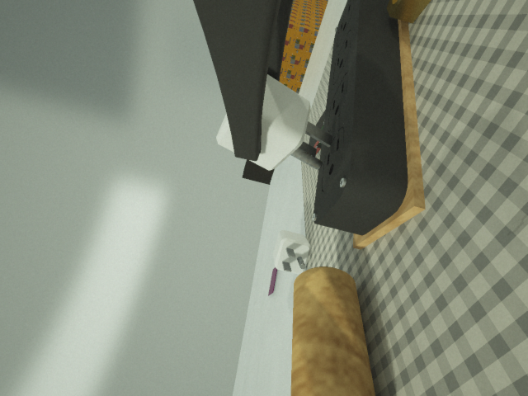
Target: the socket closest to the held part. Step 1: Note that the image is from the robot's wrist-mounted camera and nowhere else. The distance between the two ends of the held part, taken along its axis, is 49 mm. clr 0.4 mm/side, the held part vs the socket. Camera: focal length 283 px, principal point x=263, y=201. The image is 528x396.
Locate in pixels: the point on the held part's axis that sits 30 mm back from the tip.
x=269, y=126

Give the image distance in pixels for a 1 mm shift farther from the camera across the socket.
0.5

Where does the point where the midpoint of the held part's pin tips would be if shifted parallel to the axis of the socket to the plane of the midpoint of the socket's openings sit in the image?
x=333, y=159

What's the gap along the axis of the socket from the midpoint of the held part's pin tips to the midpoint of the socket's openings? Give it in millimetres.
6.2 mm

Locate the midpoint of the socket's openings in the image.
x=332, y=159

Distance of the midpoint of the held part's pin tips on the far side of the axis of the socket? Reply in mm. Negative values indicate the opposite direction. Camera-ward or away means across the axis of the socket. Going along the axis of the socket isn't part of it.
-2.3

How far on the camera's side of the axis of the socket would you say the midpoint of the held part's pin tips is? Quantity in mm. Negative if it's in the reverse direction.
2.3

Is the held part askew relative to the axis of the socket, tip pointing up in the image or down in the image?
Down

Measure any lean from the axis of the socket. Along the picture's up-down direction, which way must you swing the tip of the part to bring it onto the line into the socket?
Upward

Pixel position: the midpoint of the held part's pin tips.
x=321, y=156

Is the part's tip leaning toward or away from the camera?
It's leaning away from the camera.

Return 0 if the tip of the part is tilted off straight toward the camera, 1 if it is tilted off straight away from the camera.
1
